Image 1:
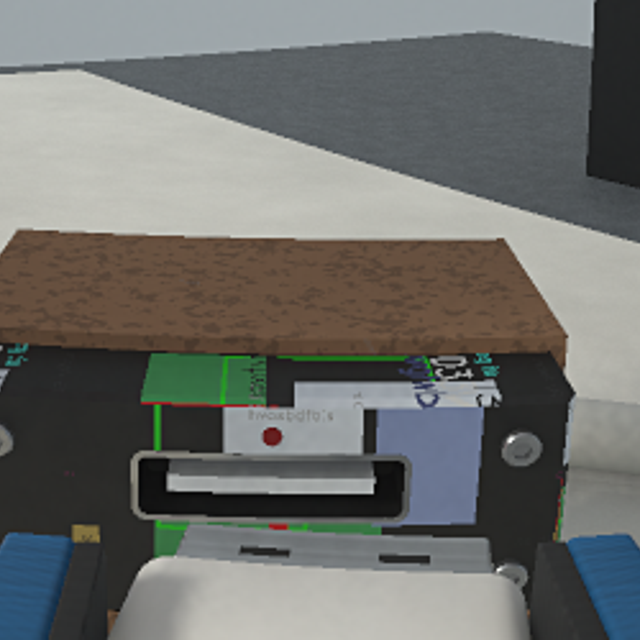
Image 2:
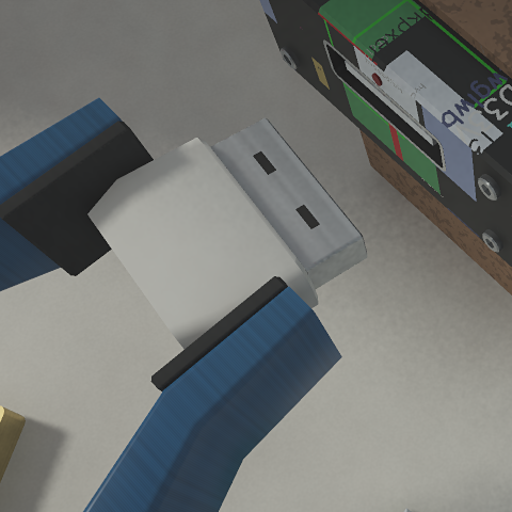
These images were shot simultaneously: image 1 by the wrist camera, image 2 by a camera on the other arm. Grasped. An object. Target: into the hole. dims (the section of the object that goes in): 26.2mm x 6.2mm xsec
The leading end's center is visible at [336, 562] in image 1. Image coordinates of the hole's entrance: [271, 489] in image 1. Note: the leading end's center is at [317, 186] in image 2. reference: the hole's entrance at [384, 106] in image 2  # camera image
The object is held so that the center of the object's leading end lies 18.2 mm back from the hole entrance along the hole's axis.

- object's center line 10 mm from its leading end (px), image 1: [328, 618]
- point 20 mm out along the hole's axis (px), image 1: [272, 595]
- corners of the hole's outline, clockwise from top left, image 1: [137, 456], [405, 460], [402, 517], [138, 513]
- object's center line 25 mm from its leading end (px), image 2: [168, 272]
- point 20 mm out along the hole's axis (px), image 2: [289, 180]
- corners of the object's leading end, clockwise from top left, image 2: [265, 115], [363, 235], [369, 258], [275, 142]
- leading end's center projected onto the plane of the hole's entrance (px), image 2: [405, 116]
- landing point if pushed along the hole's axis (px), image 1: [326, 469]
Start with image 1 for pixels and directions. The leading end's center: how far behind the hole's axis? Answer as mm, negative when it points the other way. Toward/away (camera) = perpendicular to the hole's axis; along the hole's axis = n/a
-2
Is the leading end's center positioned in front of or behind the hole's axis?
in front
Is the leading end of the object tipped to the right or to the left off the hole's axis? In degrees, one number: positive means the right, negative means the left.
7
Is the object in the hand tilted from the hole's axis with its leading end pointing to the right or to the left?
right
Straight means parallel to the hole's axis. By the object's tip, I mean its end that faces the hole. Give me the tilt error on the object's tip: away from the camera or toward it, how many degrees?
Away from the camera, 4°
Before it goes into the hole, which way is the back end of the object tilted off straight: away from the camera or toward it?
The back end is tilted 4° toward the camera.
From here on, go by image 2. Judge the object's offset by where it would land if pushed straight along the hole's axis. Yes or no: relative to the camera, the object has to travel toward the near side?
No
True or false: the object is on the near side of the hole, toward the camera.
True
